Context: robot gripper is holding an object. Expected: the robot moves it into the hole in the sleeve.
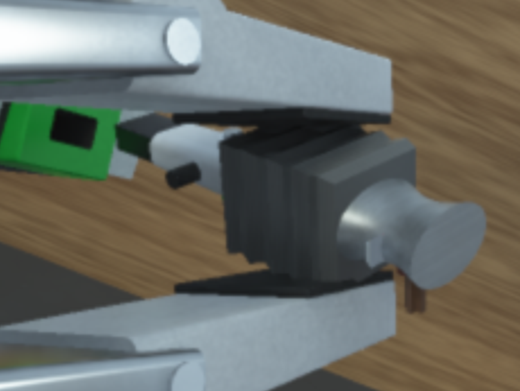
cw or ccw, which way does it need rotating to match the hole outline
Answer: cw
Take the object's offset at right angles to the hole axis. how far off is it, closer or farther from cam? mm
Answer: farther, 2.4 mm
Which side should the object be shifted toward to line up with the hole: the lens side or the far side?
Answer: the lens side
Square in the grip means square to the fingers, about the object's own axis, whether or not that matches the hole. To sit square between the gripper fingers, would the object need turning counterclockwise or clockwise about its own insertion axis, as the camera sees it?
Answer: Clockwise
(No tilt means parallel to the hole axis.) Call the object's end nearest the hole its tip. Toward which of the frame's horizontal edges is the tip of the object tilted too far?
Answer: Toward the top edge
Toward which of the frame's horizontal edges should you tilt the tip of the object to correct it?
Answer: Toward the bottom edge
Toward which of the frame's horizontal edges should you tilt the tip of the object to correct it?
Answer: Toward the bottom edge
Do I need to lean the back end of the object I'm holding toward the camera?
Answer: No.
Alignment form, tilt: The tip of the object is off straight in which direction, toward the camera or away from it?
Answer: The tip is off straight by 5° away from the camera.
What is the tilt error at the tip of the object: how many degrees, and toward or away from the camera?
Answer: 5° away from the camera
